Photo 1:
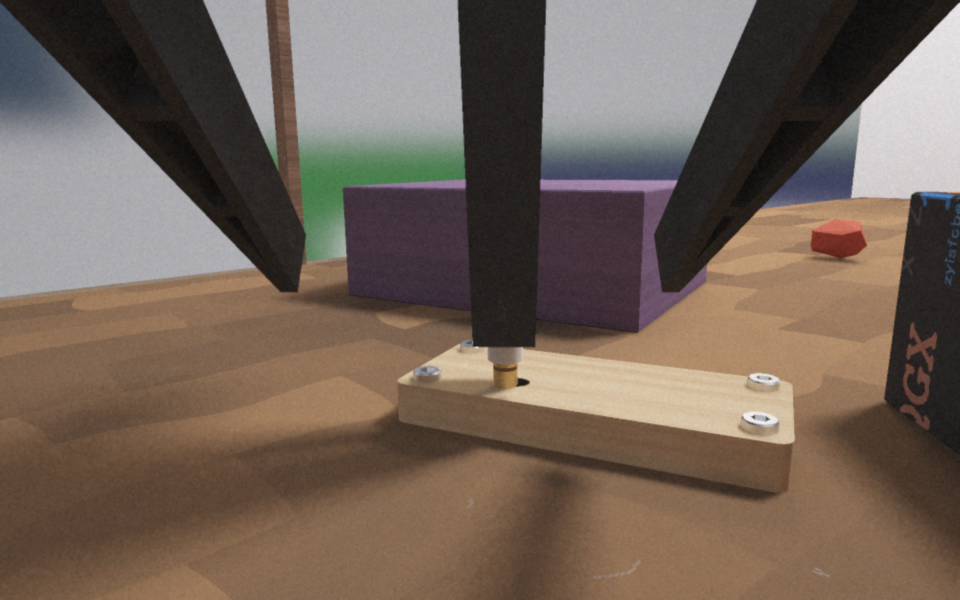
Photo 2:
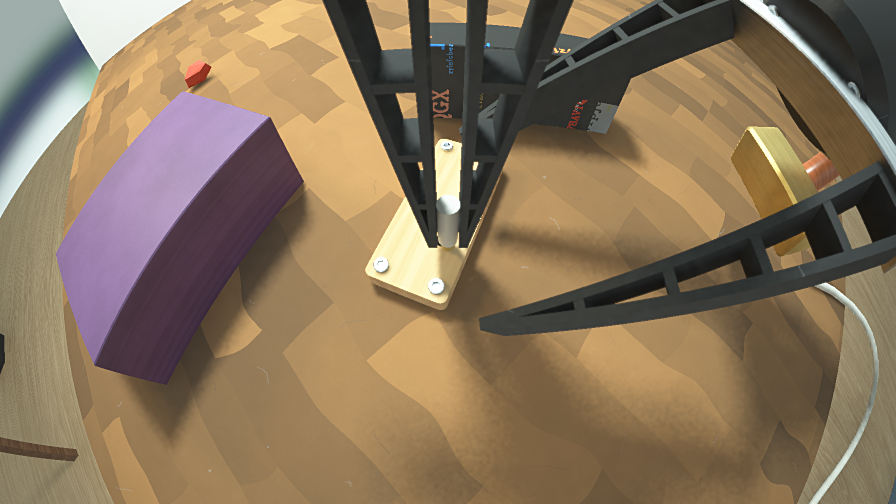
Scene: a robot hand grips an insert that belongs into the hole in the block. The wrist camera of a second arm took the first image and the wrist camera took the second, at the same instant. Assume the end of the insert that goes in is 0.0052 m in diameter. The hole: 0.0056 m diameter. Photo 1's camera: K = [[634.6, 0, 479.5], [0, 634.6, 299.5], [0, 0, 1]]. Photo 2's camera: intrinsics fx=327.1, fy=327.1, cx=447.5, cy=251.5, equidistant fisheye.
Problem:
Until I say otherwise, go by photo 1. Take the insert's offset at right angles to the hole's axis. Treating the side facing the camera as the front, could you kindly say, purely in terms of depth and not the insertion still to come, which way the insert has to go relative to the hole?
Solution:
Toward the back

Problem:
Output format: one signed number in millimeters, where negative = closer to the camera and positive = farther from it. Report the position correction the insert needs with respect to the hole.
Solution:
2.1

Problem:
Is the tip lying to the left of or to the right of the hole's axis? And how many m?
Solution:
left, 0.0025 m

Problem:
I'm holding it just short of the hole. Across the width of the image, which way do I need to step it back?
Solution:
To the right.
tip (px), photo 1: [505, 384]
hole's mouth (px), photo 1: [516, 382]
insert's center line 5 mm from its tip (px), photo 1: [505, 362]
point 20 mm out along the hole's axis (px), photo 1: [516, 291]
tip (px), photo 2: [448, 245]
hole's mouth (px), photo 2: [442, 240]
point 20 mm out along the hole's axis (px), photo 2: [441, 212]
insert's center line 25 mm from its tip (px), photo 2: [448, 210]
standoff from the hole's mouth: 0.0001 m
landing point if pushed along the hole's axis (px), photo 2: [448, 246]
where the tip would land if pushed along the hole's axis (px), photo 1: [505, 385]
